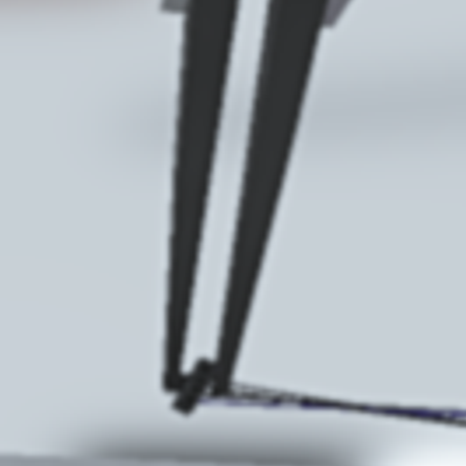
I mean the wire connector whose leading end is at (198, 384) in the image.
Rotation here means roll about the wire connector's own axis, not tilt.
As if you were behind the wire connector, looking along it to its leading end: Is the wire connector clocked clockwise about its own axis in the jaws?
no

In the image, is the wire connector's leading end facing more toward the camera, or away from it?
toward
